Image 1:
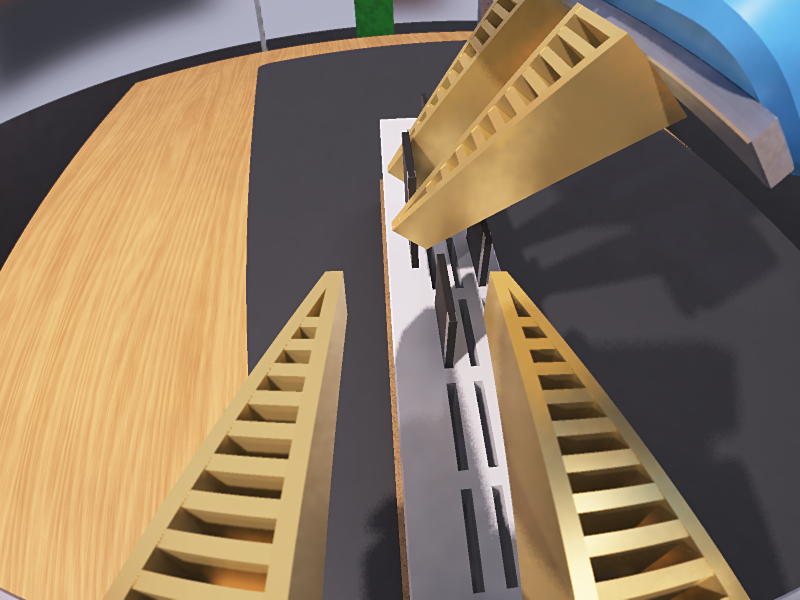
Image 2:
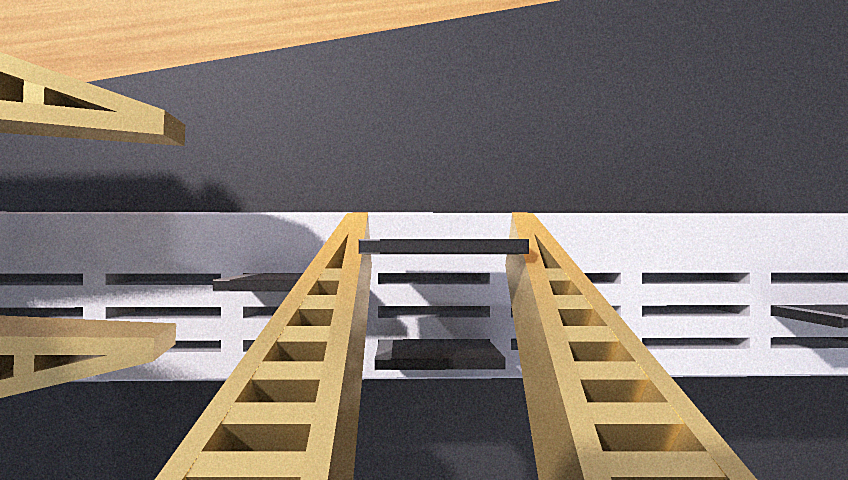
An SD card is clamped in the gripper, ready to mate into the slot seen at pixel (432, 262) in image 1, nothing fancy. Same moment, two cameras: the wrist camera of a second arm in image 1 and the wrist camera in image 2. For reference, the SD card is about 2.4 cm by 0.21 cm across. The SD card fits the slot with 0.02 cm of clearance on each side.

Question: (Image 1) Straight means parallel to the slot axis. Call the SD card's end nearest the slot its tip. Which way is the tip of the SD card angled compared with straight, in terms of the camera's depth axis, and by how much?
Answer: Away from the camera, 2.0°
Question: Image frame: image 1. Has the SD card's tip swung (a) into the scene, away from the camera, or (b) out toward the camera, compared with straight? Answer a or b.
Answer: a
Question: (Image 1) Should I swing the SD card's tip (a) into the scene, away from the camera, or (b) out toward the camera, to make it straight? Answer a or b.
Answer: b
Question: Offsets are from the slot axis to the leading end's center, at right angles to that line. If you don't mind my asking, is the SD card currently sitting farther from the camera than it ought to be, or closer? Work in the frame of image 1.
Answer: closer
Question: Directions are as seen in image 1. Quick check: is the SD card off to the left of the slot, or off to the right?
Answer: It's off to the left.
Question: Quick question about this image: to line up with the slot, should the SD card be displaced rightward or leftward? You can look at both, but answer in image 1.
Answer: It should be displaced rightward.
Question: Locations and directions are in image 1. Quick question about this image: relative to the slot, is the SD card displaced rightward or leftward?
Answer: It's displaced leftward.
